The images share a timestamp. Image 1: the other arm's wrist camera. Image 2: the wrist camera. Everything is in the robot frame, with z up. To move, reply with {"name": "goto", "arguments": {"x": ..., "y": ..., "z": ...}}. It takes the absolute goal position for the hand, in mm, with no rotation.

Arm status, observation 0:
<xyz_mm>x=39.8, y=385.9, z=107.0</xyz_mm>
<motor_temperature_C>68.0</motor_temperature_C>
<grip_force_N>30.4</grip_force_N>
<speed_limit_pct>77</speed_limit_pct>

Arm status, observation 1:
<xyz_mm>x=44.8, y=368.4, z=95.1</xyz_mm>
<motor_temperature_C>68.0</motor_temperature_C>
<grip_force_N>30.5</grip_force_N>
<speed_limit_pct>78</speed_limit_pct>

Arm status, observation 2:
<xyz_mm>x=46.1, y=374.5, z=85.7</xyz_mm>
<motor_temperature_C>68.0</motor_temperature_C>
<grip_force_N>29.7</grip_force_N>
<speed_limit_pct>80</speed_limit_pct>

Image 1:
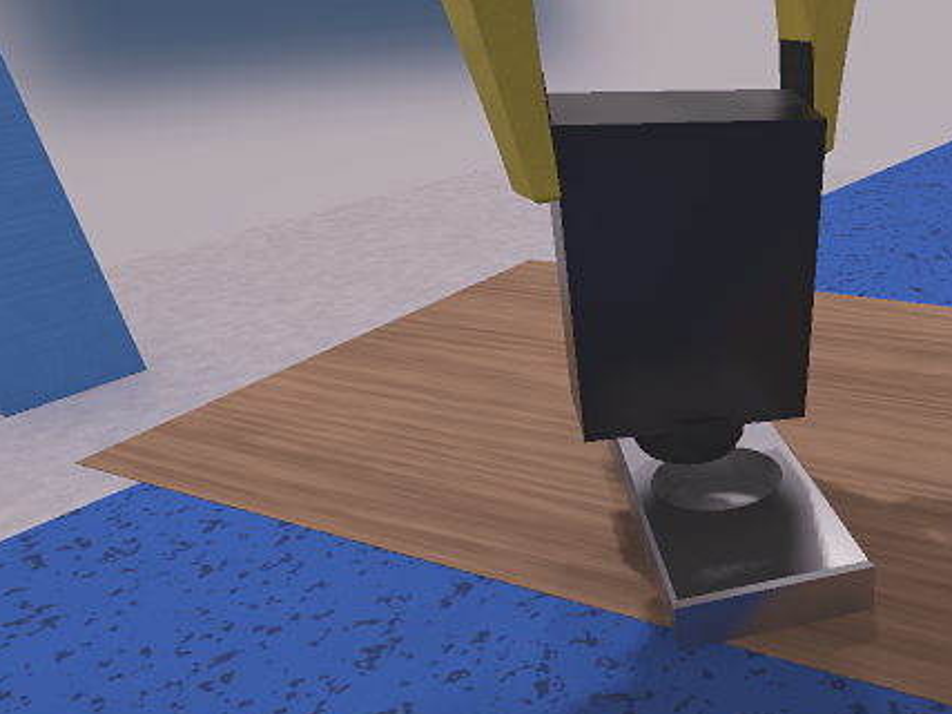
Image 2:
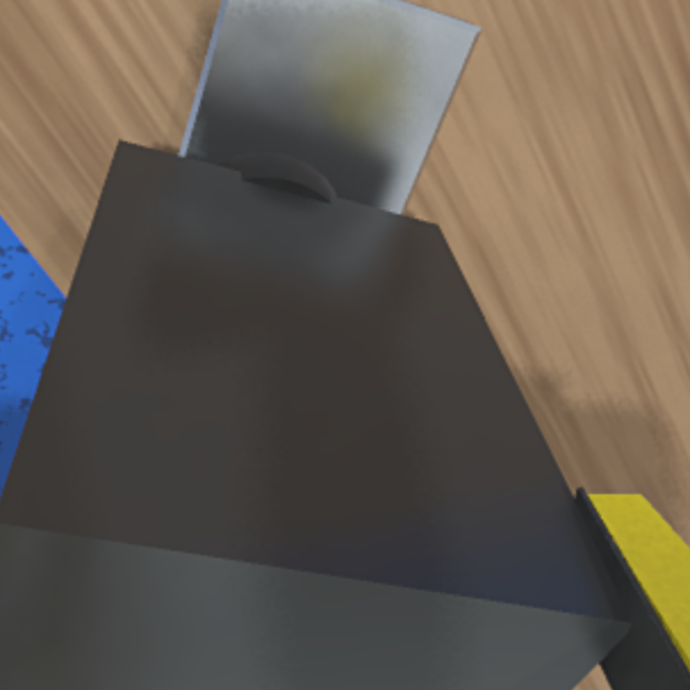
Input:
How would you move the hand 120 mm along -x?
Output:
{"name": "goto", "arguments": {"x": -73.9, "y": 374.5, "z": 85.7}}

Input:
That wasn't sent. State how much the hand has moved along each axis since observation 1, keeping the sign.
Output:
x=1.3, y=6.1, z=-9.4

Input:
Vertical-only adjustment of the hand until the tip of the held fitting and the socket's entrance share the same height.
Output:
{"name": "goto", "arguments": {"x": 46.1, "y": 374.5, "z": 79.2}}
